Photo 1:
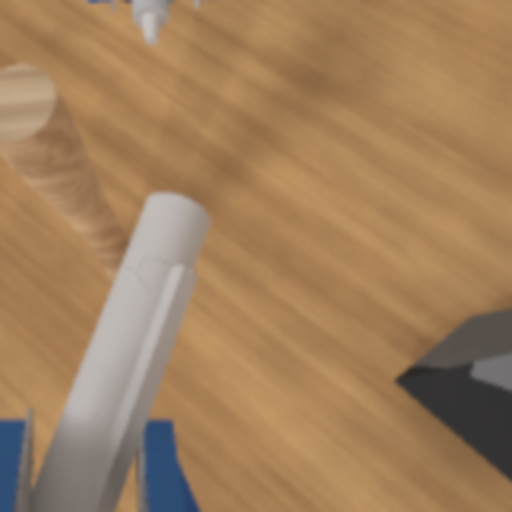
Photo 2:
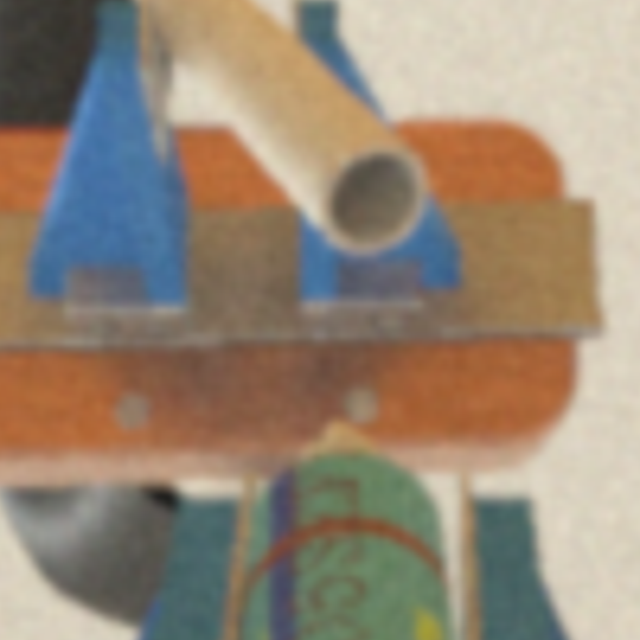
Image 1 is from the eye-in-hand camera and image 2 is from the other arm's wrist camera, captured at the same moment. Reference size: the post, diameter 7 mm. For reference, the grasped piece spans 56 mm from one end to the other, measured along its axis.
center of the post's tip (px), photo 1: (151, 41)
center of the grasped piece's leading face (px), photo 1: (179, 210)
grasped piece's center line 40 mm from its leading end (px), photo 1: (89, 449)
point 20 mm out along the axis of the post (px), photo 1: (154, 138)
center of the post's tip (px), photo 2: (340, 434)
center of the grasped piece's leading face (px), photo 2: (374, 198)
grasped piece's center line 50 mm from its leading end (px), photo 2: (197, 11)
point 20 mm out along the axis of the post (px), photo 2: (334, 306)
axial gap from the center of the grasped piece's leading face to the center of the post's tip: 30.5 mm
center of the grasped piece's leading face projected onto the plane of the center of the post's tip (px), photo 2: (390, 374)
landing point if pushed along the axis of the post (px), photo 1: (172, 57)

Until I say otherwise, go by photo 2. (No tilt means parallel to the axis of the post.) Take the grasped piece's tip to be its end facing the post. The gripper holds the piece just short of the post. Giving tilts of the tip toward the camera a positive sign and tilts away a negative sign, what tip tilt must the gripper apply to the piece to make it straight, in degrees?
+2.2°

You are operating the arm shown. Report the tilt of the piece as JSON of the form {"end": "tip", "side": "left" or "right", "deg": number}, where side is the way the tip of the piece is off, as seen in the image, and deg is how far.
{"end": "tip", "side": "right", "deg": 20.4}

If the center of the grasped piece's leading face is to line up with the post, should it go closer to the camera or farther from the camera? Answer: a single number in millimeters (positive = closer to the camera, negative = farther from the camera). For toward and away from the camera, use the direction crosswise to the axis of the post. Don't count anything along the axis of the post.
-4.6

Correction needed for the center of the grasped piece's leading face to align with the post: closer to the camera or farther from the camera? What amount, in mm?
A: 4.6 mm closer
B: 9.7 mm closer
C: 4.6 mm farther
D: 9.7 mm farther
C

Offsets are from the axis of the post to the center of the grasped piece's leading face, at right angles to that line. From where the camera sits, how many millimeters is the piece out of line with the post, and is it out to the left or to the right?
4.1 mm, to the right

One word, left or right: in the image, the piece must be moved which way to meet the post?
left
